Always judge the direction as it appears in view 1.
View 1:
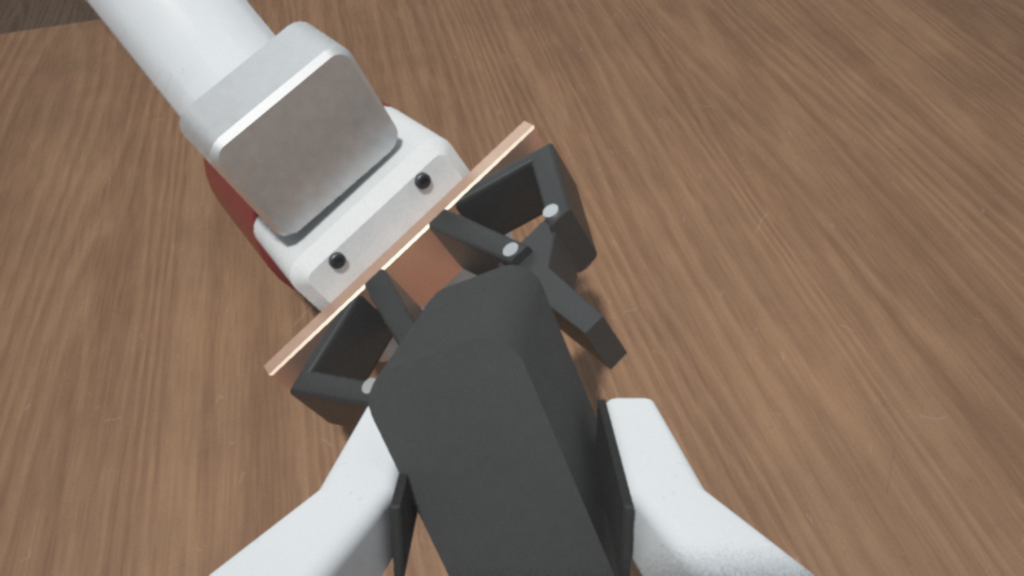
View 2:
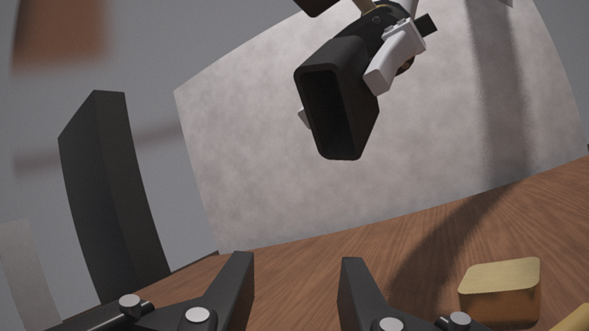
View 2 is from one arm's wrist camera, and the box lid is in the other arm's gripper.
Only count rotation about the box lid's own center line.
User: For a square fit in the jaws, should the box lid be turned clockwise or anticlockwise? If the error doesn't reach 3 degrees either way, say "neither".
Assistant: clockwise
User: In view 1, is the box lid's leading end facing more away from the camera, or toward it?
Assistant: away
